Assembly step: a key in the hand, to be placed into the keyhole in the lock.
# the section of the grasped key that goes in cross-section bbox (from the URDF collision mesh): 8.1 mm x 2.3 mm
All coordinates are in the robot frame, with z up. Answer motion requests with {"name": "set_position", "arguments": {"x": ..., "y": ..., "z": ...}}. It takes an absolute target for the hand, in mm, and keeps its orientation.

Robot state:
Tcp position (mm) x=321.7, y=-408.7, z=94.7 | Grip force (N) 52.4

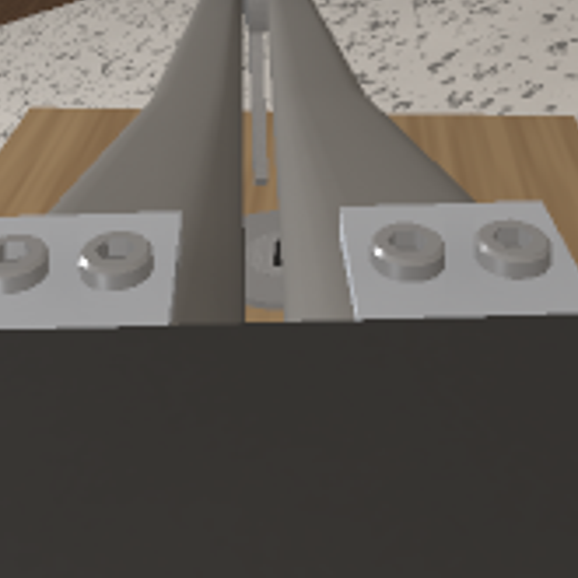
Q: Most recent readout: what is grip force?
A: 52.4 N
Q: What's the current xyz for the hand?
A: x=321.7, y=-408.7, z=94.7
